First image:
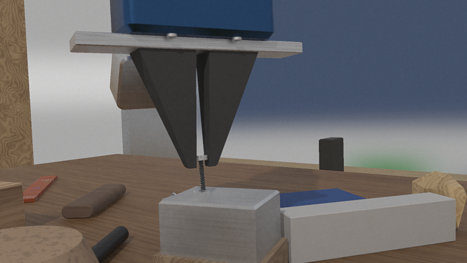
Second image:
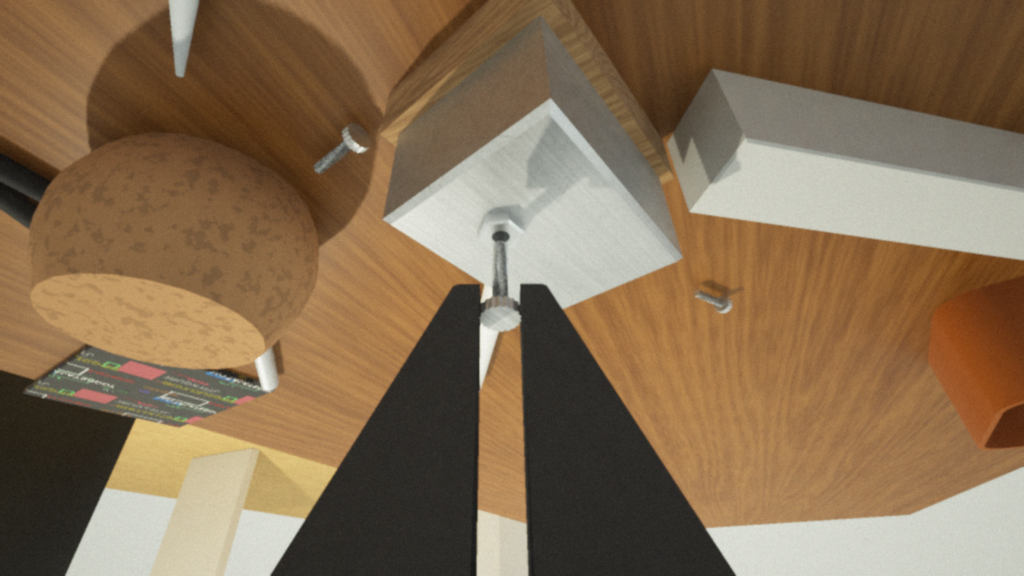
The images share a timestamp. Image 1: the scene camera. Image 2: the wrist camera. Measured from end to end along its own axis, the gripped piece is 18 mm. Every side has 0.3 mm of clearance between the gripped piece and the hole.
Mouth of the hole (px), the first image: (201, 190)
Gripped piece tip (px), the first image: (203, 190)
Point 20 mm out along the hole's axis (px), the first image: (200, 151)
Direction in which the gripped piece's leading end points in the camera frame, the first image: [0.09, 1.00, -0.04]
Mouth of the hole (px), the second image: (500, 236)
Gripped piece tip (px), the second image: (500, 246)
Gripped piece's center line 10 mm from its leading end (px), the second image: (500, 284)
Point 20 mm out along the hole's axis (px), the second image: (501, 328)
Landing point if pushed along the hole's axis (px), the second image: (500, 244)
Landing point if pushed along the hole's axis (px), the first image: (203, 191)
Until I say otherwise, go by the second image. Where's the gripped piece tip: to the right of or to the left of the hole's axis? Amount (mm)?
0 mm
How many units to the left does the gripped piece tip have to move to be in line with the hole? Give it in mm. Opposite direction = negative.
0
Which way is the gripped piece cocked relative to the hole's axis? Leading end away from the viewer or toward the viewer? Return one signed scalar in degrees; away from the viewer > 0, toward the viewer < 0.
7
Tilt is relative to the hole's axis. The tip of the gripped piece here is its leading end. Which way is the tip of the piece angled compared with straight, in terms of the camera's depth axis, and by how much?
Away from the camera, 7°
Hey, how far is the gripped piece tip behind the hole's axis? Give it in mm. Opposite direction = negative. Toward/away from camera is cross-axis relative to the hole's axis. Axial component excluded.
2
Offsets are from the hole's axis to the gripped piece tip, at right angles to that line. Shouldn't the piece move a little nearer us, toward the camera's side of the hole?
Yes
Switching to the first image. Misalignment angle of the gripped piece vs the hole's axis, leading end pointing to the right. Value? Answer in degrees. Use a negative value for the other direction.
3
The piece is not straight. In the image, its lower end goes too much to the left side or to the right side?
right
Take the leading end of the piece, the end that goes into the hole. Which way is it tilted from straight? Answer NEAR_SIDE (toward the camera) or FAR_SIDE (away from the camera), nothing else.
NEAR_SIDE
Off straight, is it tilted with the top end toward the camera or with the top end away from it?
Top away
